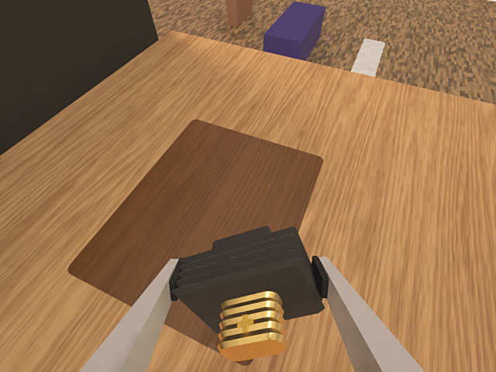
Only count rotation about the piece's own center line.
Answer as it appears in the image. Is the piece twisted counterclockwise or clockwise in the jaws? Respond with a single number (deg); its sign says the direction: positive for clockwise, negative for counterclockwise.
-22
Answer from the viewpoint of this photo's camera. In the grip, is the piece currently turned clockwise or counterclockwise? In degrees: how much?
Counterclockwise, 22 deg
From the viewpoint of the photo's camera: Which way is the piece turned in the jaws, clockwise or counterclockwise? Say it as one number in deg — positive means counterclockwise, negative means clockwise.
22
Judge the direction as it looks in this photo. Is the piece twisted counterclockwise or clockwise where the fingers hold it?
Counterclockwise
